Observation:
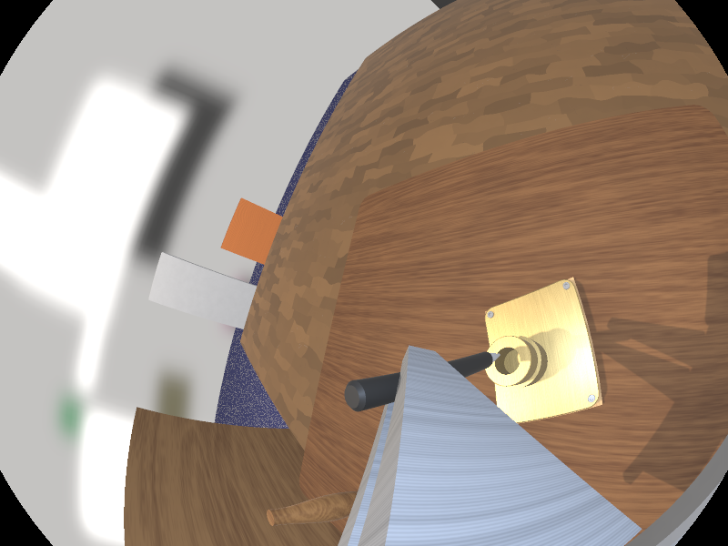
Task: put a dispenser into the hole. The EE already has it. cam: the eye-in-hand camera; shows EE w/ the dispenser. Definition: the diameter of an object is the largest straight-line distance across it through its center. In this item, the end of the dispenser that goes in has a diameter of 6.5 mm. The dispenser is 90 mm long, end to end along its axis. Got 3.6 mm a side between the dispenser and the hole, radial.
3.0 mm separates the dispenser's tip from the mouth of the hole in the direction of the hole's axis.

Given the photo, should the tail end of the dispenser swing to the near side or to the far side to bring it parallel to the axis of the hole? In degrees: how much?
1° to the far side

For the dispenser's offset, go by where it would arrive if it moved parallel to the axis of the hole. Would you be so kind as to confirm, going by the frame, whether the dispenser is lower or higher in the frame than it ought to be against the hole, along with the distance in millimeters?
Higher, 2.3 mm

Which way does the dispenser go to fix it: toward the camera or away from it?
Toward the camera, 4.0 mm.

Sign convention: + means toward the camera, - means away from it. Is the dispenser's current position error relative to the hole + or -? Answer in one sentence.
The error is -.

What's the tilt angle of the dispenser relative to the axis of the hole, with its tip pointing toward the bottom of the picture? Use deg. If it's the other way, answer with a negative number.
-11

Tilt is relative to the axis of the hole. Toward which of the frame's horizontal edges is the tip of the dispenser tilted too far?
Toward the top edge
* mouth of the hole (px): [507, 360]
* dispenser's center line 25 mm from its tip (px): [478, 362]
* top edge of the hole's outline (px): [509, 347]
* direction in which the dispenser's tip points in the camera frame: [0.76, 0.14, 0.63]
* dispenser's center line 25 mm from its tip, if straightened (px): [479, 351]
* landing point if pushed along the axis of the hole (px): [500, 355]
